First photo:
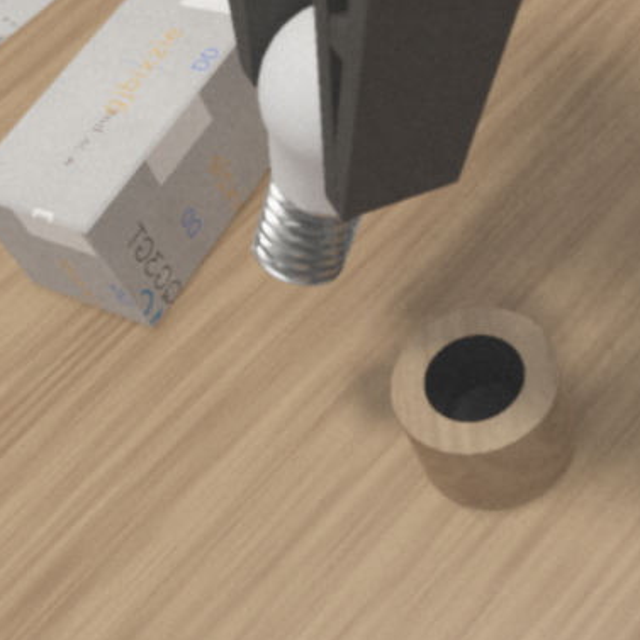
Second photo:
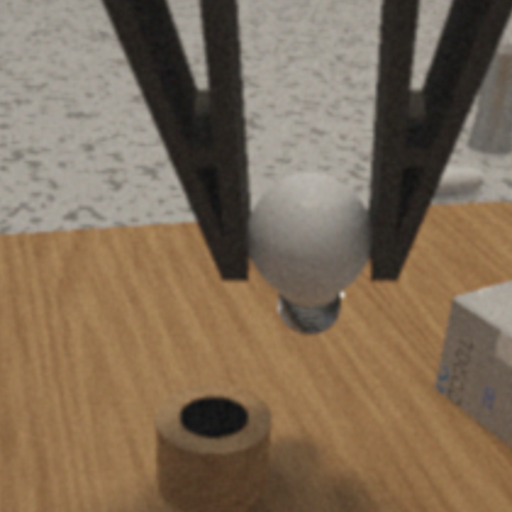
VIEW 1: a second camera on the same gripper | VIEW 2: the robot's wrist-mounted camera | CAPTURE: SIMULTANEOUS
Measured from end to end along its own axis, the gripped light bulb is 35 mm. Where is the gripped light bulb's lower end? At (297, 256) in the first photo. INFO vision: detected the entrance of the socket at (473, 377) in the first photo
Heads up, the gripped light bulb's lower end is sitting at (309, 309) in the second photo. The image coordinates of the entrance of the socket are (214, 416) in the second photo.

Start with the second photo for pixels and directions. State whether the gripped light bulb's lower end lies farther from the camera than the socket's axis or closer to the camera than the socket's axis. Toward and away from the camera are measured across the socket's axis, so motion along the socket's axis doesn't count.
farther
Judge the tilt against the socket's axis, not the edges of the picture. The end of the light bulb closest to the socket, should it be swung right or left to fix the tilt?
It should be swung left.
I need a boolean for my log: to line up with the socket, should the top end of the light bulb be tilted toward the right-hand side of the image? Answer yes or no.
yes
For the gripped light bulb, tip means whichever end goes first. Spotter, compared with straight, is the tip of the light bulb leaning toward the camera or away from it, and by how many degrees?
Away from the camera, 33°
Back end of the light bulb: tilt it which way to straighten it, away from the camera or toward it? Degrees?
Away from the camera, 33°
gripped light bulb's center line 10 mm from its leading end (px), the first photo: (317, 194)
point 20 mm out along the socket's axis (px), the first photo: (438, 284)
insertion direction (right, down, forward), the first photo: [0.28, 0.61, 0.74]
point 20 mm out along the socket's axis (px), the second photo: (216, 325)
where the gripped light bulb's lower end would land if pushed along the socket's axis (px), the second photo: (302, 385)
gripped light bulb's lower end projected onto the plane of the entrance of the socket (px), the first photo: (338, 336)
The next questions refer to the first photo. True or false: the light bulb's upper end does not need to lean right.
true
